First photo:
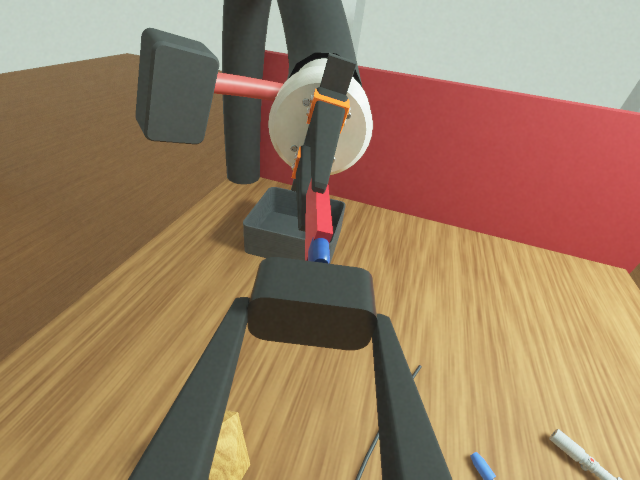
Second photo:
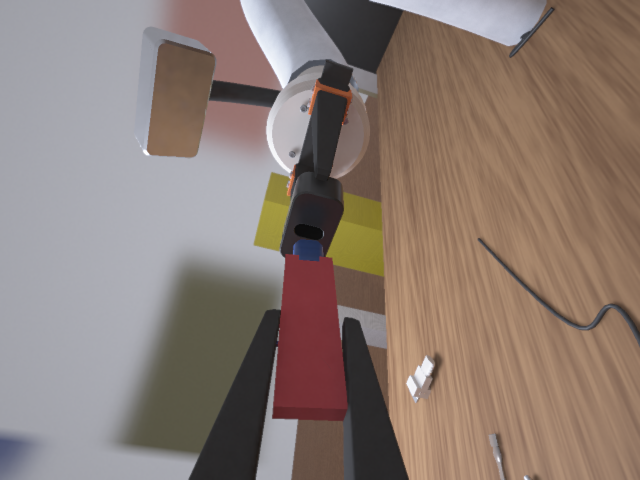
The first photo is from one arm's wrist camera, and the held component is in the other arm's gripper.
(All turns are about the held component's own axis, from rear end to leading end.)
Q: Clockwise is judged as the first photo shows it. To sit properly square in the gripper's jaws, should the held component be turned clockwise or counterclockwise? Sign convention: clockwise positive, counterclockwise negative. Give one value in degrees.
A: 0
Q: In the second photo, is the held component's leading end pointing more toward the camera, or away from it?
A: away
